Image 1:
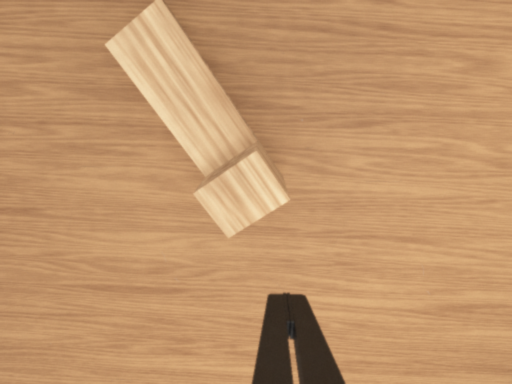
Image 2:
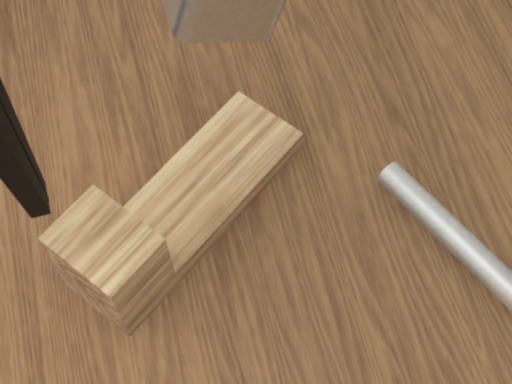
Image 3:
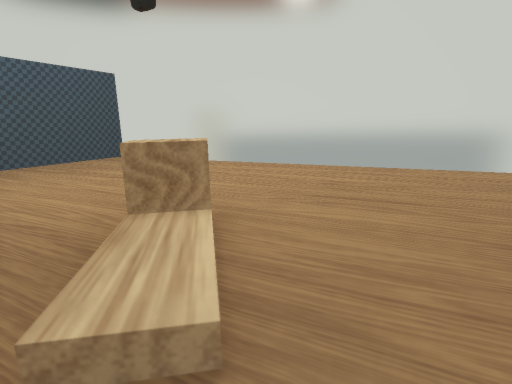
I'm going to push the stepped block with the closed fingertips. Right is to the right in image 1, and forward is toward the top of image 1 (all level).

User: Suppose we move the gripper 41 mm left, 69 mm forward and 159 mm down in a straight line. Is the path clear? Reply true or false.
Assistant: false
